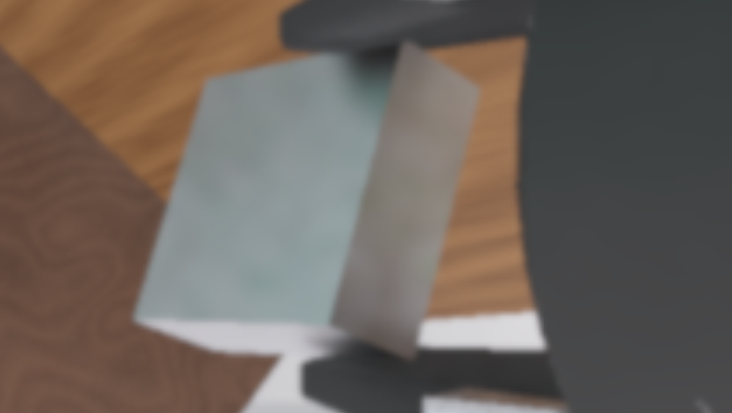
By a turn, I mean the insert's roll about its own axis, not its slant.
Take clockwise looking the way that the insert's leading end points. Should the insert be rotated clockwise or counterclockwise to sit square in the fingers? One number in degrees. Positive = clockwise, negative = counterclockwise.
-23.6
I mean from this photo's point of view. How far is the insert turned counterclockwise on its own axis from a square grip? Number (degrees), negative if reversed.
-23.6
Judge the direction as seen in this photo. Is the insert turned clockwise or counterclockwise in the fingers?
Clockwise
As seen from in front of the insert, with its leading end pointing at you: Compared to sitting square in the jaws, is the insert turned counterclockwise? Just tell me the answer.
Yes
